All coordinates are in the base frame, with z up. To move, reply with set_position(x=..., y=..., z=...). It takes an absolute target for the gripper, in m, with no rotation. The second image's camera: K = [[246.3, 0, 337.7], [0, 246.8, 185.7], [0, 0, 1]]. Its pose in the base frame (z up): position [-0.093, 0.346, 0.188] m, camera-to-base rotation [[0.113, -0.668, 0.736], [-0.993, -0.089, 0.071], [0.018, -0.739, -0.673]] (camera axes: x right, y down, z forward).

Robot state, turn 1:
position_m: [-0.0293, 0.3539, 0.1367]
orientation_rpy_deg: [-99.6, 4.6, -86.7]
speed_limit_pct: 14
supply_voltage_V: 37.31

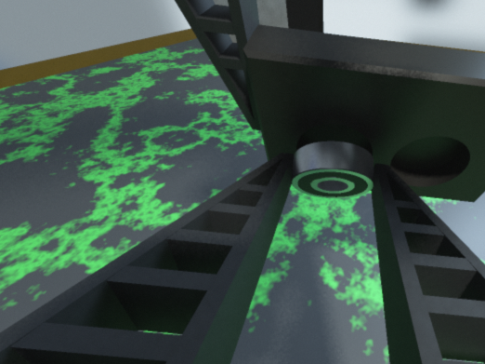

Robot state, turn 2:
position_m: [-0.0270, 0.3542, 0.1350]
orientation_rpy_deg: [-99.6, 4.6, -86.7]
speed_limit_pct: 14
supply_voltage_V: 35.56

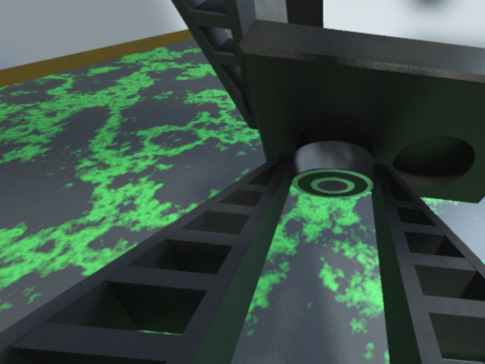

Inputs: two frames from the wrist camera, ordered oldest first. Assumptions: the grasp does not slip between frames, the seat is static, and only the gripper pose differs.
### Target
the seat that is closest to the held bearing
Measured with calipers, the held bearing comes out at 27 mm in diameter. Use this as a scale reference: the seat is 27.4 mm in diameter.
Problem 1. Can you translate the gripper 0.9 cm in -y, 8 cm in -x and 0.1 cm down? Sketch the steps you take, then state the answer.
Now at [-0.0270, 0.3542, 0.1350]
Move by [-0.0800, -0.0090, -0.0010]
x: -0.0270 - 0.0800 = -0.1070
y: 0.3542 - 0.0090 = 0.3452
z: 0.1350 - 0.0010 = 0.1340
=> set_position(x=-0.1070, y=0.3452, z=0.1340)
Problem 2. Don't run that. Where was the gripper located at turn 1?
[-0.0293, 0.3539, 0.1367]
